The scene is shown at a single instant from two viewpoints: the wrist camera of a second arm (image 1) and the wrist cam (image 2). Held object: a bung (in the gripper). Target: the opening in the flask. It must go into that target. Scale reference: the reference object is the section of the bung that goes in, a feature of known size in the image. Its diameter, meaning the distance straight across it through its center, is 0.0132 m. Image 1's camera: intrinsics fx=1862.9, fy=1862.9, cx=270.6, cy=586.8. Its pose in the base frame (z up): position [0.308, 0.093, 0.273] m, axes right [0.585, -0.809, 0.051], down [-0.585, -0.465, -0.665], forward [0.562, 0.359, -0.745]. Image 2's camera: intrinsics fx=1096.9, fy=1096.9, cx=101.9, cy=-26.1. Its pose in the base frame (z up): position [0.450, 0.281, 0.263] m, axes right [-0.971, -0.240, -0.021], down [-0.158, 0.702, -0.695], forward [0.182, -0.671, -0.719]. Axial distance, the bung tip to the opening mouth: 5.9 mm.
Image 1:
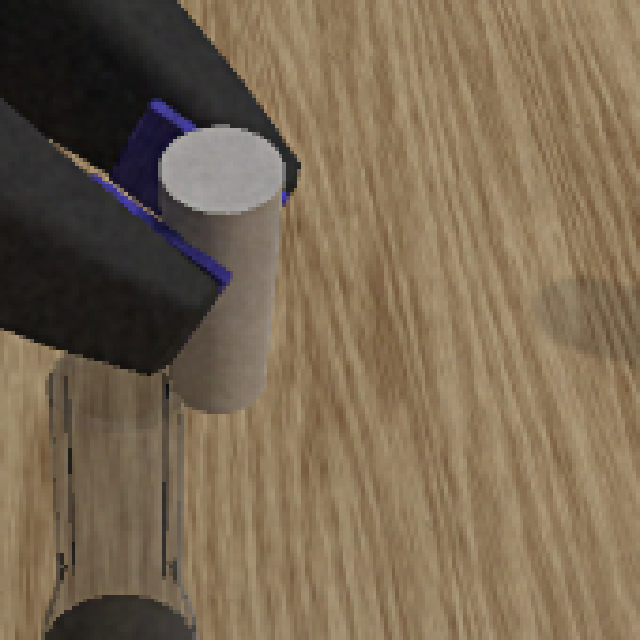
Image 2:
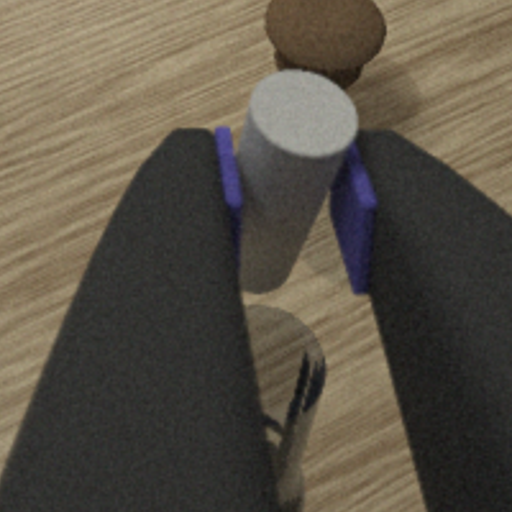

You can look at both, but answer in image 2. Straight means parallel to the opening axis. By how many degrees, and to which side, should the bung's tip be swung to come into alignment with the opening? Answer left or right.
6.1 degrees, right
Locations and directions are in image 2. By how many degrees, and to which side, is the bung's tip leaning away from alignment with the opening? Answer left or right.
6.1 degrees, left
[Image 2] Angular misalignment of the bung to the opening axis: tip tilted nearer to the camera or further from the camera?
nearer
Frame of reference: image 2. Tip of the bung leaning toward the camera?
Yes
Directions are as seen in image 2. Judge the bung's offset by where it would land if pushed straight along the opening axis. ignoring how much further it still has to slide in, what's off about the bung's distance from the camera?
it's too far
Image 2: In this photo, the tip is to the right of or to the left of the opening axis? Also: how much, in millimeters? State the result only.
left, 4.2 mm
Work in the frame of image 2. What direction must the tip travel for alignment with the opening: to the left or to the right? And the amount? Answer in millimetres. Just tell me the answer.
right, 4.2 mm
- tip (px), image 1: (217, 377)
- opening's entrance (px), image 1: (116, 385)
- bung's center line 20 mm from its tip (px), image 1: (220, 265)
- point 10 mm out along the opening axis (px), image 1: (116, 325)
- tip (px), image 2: (251, 257)
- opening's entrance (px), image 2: (263, 362)
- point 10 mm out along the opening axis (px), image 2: (269, 330)
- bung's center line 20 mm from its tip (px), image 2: (279, 179)
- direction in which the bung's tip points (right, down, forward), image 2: [-0.10, 0.71, 0.69]
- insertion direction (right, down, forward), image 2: [0.02, 0.69, 0.72]
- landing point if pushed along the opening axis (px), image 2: (248, 276)
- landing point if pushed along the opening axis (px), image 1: (216, 411)
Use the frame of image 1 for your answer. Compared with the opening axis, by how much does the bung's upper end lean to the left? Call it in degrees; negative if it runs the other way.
1.0
